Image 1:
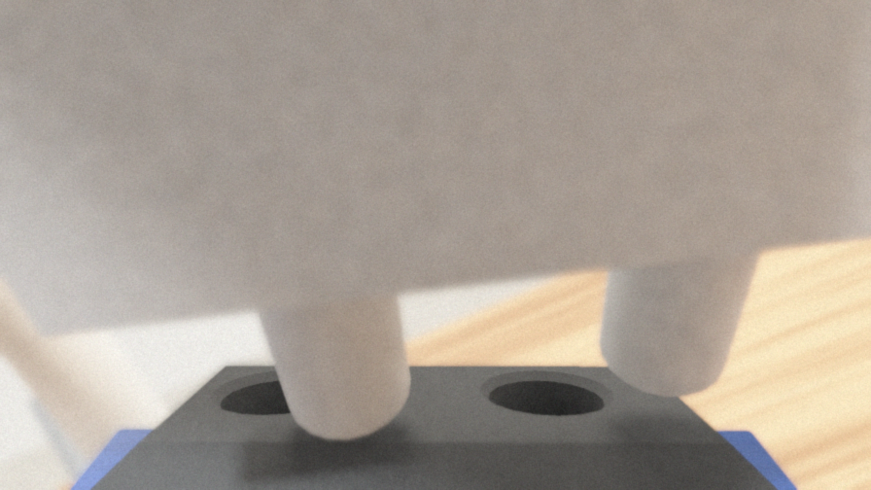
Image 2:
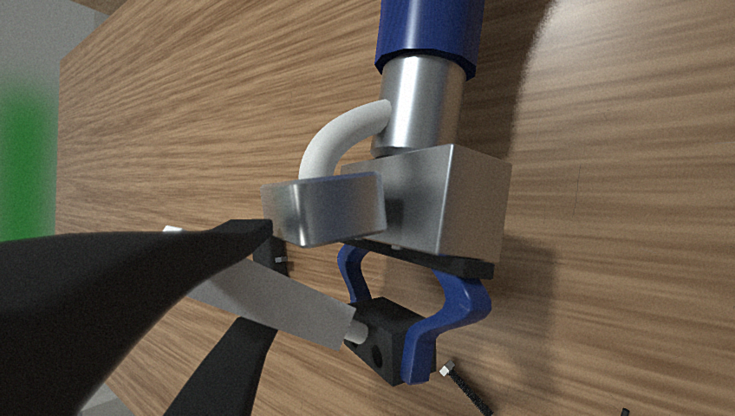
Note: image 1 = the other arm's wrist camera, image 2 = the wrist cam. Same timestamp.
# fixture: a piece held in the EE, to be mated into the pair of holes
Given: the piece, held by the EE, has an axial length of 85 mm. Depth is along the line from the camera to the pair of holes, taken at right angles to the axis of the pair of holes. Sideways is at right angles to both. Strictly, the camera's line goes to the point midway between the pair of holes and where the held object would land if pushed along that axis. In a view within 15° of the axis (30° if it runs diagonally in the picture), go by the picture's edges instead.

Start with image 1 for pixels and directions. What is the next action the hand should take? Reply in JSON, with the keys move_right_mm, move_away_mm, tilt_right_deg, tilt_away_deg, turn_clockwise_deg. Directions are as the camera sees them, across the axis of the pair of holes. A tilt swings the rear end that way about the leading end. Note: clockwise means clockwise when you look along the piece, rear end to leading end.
{"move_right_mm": -7.0, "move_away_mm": 6.9, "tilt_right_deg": 3, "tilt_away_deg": 32, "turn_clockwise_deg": 4}

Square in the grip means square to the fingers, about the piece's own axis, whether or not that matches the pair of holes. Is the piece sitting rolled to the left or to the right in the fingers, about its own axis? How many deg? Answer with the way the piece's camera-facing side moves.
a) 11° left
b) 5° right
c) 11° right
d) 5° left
c
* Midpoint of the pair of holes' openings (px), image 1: [413, 390]
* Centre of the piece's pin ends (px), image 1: [506, 373]
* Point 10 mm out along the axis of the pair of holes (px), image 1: [412, 269]
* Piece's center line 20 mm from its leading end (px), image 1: [505, 109]
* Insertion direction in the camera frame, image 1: [0.00, 1.00, 0.10]
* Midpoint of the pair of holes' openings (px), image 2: [363, 346]
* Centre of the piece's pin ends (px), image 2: [348, 327]
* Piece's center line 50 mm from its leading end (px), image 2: [251, 287]
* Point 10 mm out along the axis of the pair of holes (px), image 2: [343, 352]
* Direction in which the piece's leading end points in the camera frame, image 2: [0.72, 0.49, 0.50]
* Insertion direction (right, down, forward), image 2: [0.87, -0.05, 0.48]
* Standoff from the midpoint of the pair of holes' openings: 4 mm
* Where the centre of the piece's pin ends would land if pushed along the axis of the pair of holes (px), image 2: [356, 326]
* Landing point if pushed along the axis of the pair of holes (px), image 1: [505, 425]
